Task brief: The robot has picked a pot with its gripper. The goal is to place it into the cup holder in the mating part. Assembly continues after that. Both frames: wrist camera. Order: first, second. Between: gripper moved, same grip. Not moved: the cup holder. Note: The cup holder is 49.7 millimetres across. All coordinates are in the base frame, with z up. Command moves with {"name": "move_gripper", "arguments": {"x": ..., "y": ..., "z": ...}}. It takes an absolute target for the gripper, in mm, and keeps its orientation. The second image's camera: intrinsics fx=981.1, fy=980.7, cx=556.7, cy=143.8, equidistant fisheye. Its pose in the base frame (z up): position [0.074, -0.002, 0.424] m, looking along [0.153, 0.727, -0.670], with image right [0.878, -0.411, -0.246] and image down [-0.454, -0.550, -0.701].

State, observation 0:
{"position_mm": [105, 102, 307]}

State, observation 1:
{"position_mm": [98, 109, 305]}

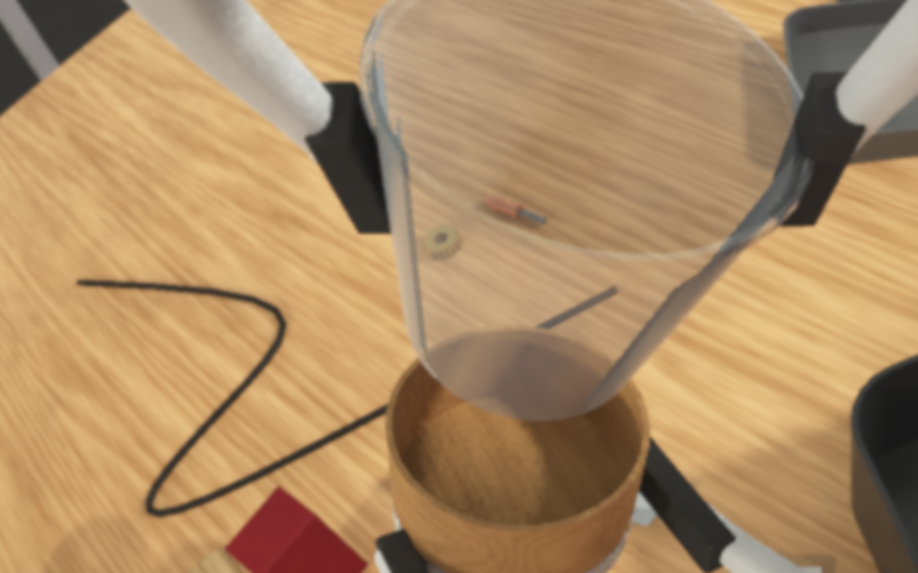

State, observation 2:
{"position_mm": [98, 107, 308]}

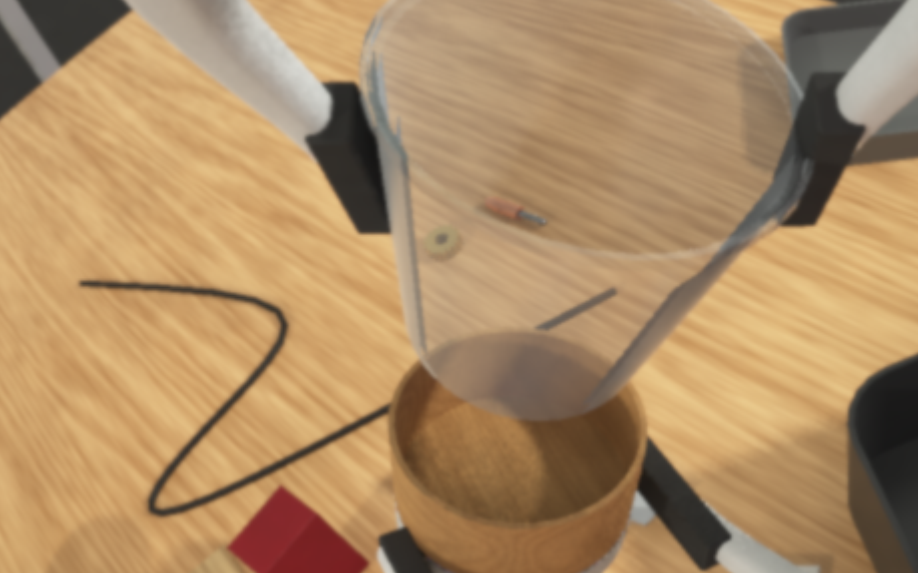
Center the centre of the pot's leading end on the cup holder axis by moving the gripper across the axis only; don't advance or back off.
{"name": "move_gripper", "arguments": {"x": 98, "y": 107, "z": 308}}
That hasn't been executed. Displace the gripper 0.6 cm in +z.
{"name": "move_gripper", "arguments": {"x": 98, "y": 107, "z": 314}}
